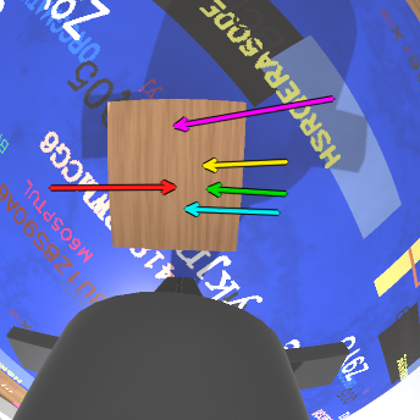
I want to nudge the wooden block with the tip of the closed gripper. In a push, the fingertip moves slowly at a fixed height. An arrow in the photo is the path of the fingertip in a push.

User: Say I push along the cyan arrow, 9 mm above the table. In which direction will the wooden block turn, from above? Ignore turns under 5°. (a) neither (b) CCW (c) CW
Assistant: c
